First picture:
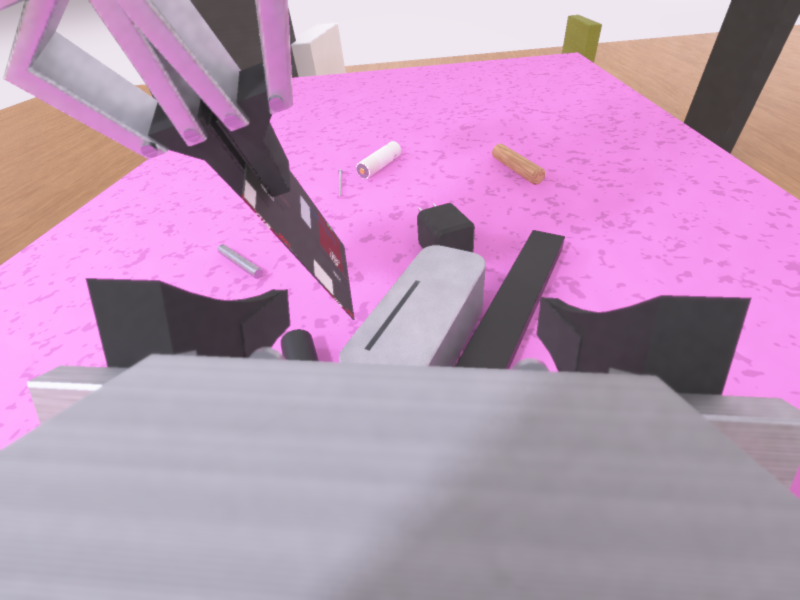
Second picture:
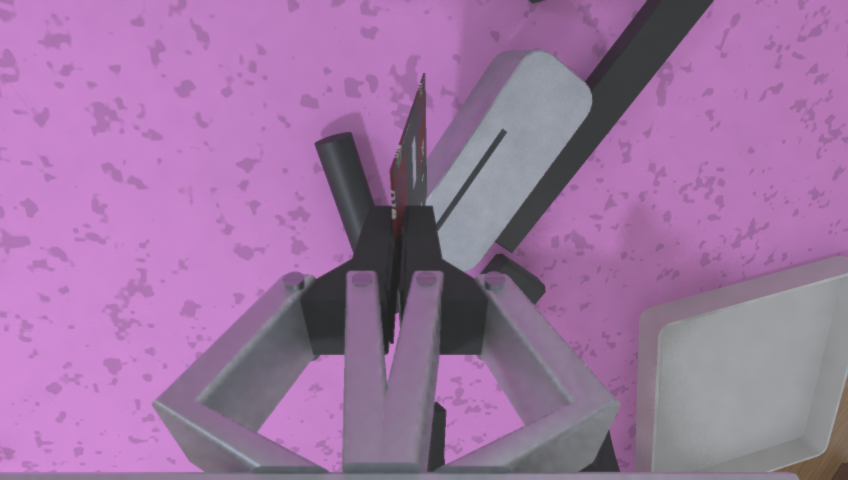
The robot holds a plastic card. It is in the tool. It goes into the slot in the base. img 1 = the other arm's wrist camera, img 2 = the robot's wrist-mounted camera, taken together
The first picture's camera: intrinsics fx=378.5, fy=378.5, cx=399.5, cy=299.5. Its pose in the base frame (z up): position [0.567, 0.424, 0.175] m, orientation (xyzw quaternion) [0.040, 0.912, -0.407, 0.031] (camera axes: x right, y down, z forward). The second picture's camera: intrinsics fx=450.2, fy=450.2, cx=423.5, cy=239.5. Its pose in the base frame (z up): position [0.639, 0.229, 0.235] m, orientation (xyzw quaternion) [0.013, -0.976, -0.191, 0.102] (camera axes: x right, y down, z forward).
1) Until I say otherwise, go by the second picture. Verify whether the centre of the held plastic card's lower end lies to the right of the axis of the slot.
No
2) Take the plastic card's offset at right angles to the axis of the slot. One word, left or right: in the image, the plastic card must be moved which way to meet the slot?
right
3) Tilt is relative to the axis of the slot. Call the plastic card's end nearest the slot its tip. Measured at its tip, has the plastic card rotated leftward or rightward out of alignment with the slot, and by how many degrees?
Rightward, 16°
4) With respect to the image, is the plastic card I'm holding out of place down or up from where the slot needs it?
up
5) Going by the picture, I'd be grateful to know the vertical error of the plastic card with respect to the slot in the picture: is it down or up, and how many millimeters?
Up, 21.9 mm
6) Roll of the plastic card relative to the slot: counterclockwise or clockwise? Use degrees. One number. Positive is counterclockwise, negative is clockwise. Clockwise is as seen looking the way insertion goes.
+36
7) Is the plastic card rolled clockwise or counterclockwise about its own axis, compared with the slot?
Counterclockwise
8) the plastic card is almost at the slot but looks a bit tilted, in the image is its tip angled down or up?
its tip is angled up.
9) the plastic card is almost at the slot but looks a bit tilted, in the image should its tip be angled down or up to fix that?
its tip should be angled down.
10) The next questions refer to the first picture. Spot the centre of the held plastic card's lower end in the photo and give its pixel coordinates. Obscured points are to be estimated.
(348, 280)
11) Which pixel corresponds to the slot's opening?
(394, 312)
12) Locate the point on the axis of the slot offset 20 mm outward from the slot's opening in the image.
(390, 282)
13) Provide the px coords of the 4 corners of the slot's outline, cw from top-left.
(415, 280), (420, 281), (369, 350), (364, 348)
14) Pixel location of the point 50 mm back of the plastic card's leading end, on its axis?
(299, 218)
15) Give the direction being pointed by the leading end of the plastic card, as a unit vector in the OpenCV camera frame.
[0.33, 0.51, 0.79]
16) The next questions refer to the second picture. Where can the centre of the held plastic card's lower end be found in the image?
(425, 138)
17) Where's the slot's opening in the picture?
(469, 181)
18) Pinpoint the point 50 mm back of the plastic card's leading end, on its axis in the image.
(412, 196)
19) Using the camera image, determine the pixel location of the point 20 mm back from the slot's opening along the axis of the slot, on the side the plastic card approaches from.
(482, 193)
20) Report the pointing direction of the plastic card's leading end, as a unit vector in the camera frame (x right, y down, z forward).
[0.09, -0.57, 0.82]
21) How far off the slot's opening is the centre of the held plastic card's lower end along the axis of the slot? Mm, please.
8.2 mm
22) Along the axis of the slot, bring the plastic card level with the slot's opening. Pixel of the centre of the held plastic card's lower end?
(421, 135)
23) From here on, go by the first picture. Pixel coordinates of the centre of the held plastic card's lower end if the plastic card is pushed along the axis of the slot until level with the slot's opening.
(351, 291)
